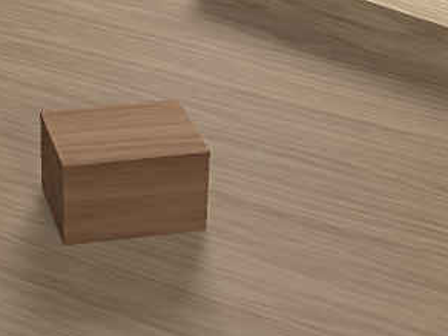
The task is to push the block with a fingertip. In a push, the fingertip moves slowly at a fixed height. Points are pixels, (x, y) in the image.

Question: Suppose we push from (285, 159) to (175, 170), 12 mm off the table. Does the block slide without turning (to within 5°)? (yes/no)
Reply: yes
